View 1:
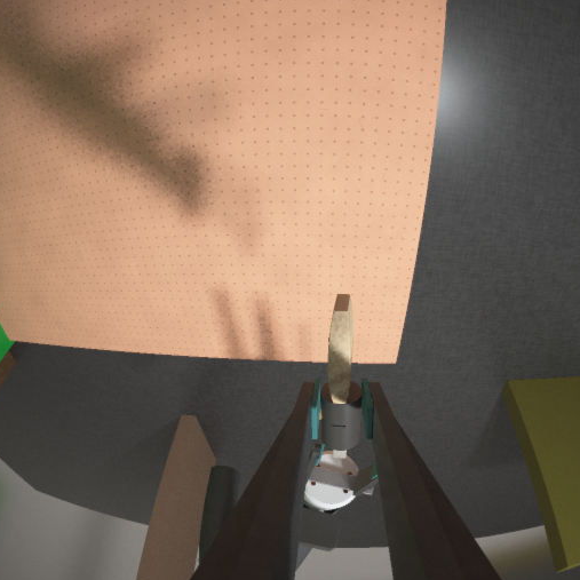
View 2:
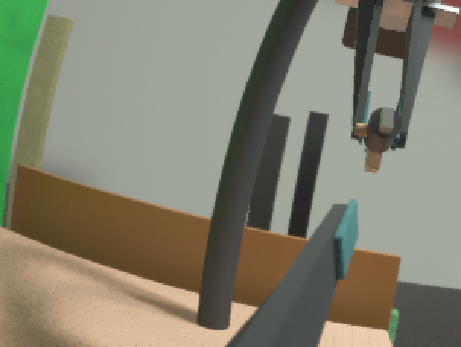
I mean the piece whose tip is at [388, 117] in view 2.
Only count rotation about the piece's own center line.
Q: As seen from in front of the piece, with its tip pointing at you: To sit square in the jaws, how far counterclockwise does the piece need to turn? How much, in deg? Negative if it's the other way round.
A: -5
